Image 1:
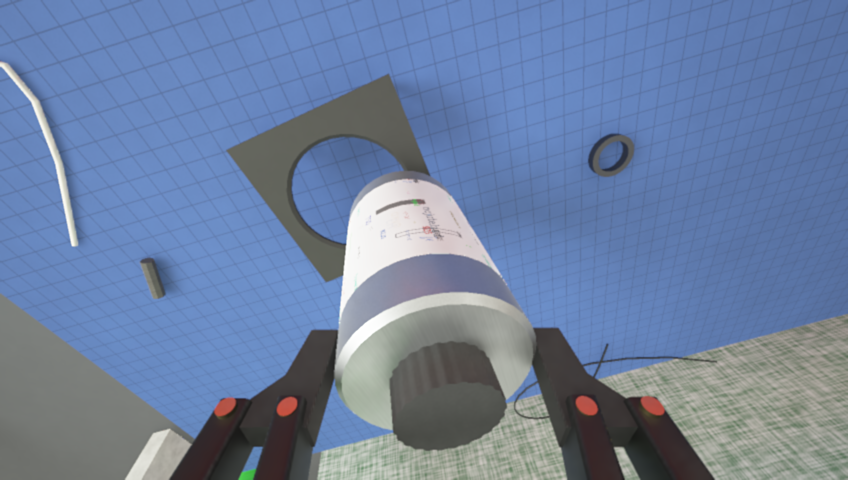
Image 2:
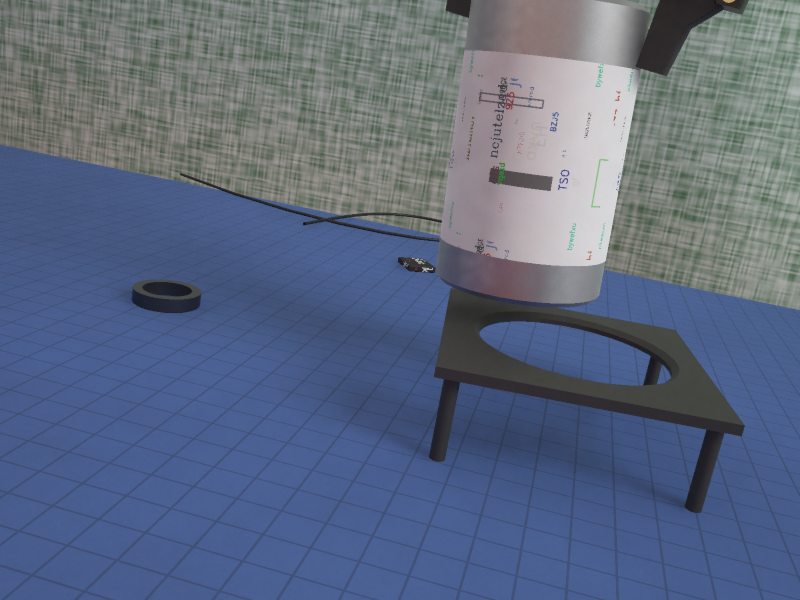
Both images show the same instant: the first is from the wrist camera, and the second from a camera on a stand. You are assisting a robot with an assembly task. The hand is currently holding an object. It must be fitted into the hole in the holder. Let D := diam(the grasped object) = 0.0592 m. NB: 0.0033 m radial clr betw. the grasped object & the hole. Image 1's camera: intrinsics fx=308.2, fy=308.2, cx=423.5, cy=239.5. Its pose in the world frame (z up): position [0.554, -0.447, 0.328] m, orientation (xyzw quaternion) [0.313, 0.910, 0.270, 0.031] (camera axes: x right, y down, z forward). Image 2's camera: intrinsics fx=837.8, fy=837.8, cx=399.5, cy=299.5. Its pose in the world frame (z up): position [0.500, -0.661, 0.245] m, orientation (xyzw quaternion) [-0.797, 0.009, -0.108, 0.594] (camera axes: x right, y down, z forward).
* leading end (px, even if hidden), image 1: [404, 221]
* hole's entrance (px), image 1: [352, 197]
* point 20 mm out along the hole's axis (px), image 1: [348, 213]
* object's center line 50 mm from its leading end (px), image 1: [416, 275]
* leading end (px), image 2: [515, 285]
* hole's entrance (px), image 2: [575, 344]
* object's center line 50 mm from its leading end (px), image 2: [537, 146]
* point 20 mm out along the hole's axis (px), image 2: [588, 288]
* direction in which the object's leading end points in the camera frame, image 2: [-0.12, 0.96, 0.25]
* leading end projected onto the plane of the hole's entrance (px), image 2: [509, 316]
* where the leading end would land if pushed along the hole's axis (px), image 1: [403, 212]

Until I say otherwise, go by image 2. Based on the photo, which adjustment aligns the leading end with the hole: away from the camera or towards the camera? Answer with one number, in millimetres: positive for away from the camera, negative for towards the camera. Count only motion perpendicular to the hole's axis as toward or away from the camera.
-17.5

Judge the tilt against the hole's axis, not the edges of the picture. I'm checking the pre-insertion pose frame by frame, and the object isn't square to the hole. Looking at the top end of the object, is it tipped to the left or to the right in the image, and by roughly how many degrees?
To the left, about 3°
